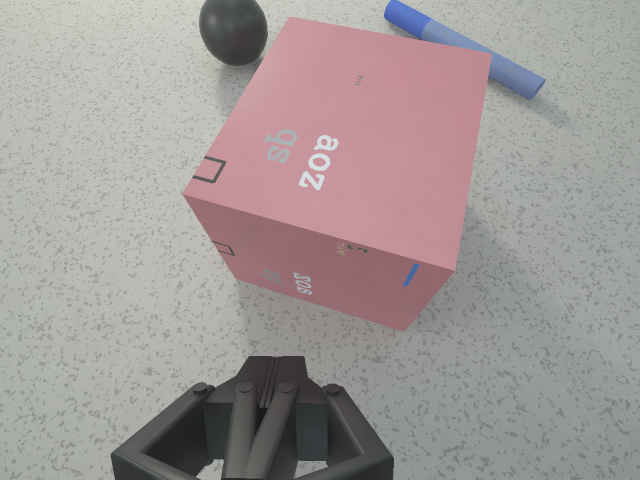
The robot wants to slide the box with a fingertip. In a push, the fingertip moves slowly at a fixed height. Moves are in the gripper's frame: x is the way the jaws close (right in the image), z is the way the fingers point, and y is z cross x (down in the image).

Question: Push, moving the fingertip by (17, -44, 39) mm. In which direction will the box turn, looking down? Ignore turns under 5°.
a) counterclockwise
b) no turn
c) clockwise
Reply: b
